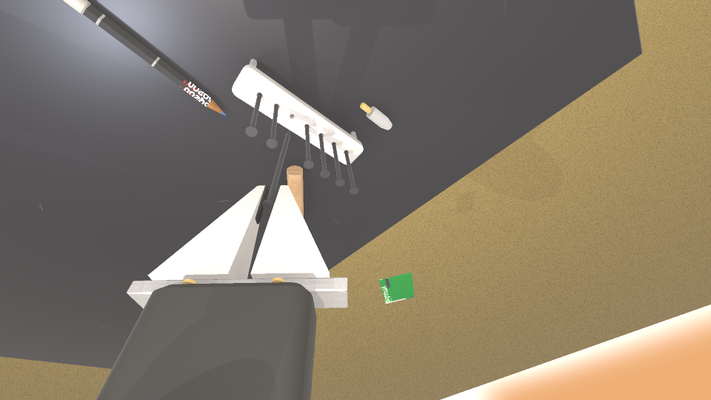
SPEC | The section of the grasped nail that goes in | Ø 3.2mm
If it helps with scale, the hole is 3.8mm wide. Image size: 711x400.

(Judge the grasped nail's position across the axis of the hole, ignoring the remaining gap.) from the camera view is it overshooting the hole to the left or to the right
to the left

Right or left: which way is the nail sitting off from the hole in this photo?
left

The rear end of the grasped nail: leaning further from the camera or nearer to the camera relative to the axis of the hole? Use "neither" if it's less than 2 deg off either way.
neither

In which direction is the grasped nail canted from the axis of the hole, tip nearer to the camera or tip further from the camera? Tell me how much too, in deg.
Nearer, 1 deg

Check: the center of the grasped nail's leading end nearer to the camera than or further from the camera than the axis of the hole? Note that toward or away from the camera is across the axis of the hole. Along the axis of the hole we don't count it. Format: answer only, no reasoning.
Further

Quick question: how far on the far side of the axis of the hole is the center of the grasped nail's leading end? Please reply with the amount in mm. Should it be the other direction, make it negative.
3.2

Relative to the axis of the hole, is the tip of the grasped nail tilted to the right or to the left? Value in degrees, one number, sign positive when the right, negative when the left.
7
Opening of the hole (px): (292, 116)
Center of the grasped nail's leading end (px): (289, 131)
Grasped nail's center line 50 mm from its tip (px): (277, 172)
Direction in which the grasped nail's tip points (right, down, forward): [-0.02, -0.69, 0.72]
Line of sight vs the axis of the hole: 27 deg
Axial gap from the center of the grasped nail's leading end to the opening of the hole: 16.8 mm
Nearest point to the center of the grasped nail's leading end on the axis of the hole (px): (291, 127)
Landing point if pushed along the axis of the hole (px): (289, 120)
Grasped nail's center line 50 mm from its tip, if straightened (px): (287, 171)
